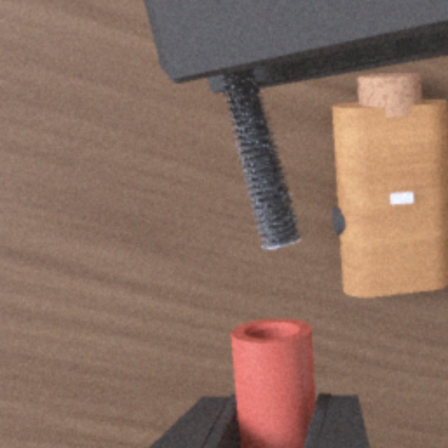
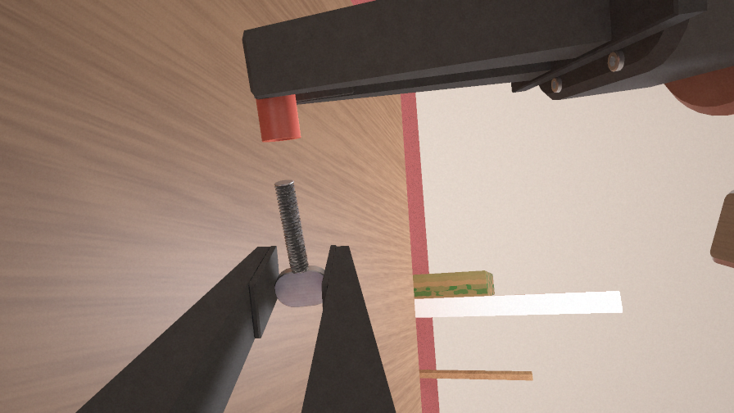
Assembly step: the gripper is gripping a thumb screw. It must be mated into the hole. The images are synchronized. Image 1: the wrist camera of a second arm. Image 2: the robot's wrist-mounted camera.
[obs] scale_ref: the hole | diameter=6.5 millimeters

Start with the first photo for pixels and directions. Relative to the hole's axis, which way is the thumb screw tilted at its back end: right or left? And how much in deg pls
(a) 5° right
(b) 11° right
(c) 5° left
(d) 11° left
d
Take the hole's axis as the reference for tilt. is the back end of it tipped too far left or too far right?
left
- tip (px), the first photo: (282, 244)
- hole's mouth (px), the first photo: (271, 330)
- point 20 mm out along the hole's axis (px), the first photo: (262, 192)
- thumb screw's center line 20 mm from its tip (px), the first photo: (245, 101)
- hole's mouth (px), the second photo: (281, 139)
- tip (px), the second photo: (283, 182)
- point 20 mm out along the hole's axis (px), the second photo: (291, 206)
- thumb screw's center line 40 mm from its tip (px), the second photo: (305, 300)
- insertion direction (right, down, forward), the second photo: [-0.12, -0.99, -0.12]
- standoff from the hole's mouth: 12.5 mm
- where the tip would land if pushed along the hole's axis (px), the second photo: (277, 139)
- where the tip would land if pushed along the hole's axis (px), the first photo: (287, 328)
